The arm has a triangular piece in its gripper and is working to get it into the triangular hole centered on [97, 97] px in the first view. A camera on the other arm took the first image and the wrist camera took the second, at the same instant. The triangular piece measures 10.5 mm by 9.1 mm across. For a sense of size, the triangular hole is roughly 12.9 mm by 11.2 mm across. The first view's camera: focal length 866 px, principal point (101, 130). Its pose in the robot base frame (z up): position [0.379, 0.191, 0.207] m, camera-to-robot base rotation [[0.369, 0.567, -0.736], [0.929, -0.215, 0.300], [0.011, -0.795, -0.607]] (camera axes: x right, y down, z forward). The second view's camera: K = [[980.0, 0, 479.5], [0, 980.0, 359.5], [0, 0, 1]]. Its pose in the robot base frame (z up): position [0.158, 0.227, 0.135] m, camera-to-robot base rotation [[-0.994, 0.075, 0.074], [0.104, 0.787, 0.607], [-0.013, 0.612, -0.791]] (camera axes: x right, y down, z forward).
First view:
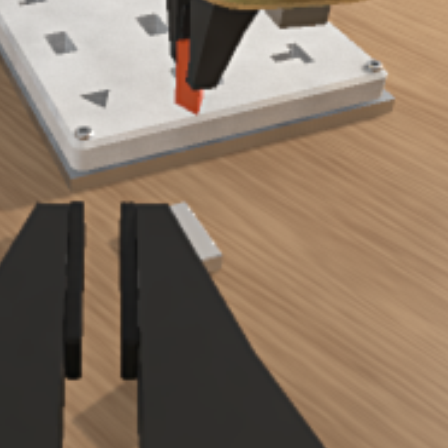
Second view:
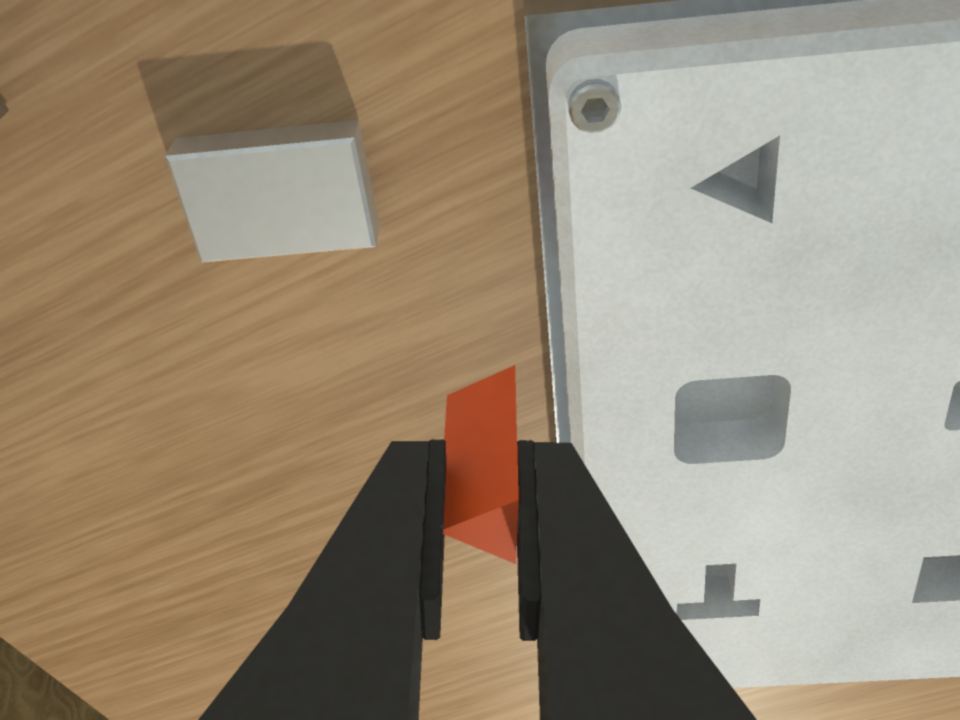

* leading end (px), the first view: (191, 105)
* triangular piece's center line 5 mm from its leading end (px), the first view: (192, 93)
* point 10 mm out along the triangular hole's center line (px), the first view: (97, 75)
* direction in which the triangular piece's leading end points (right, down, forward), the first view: [0.01, 0.79, 0.61]
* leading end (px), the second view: (491, 395)
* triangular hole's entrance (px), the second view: (747, 183)
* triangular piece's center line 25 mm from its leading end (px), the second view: (490, 531)
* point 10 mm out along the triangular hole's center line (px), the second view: (763, 221)
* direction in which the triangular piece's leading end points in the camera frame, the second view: [0.01, -0.59, 0.81]
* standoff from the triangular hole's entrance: 15 mm
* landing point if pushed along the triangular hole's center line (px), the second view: (492, 330)
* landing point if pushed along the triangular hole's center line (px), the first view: (188, 140)
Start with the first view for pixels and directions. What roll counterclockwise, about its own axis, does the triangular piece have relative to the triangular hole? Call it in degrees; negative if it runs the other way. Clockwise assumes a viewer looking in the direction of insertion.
-6
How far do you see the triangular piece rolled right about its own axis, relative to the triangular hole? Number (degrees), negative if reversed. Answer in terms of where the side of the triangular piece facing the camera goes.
-6
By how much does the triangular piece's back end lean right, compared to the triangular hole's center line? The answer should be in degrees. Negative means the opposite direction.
-1
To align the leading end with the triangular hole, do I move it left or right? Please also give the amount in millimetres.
left, 34 mm
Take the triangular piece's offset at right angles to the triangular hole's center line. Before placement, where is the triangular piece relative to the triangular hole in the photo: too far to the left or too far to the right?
It's too far to the right.
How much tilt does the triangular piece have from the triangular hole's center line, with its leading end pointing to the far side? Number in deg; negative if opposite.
1
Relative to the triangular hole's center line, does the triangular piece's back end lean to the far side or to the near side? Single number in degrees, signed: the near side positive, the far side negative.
1
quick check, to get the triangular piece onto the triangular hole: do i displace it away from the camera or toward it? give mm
away from the camera, 23 mm
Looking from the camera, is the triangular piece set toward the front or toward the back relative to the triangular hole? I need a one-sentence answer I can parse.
It is set toward the front.
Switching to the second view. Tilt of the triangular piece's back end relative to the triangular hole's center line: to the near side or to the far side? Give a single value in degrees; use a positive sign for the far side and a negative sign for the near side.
-1
